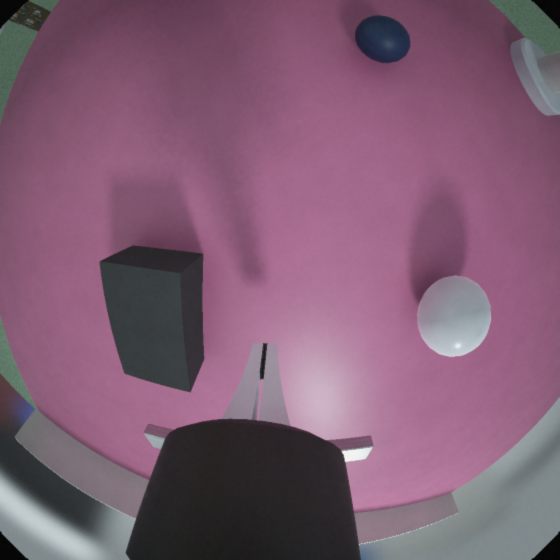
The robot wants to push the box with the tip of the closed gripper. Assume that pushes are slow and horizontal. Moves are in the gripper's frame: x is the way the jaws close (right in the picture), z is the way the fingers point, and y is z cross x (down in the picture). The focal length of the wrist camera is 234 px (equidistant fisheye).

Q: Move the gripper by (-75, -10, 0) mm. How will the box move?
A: It slides along with almost no turn.

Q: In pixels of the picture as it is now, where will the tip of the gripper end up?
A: (154, 326)

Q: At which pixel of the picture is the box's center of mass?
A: (157, 319)

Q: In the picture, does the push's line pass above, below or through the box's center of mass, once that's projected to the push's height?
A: Through it

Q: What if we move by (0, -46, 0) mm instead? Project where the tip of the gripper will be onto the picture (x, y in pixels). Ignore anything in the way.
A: (263, 277)

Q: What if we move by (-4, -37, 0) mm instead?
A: (255, 292)

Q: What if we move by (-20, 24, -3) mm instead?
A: (236, 374)
